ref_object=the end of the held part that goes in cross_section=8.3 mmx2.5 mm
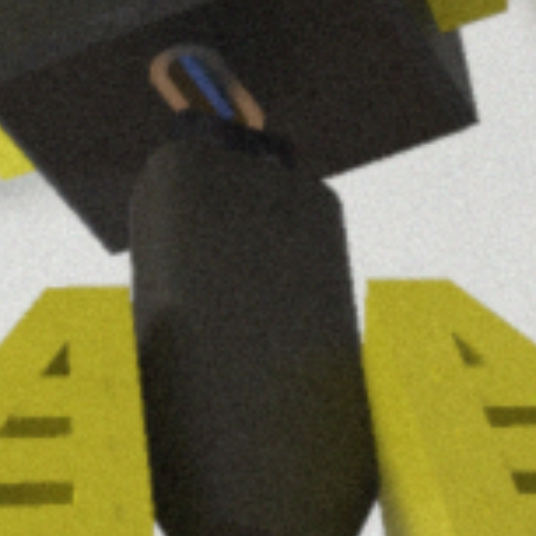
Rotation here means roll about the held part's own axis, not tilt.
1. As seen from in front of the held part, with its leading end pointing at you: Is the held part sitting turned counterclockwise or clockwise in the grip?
counterclockwise
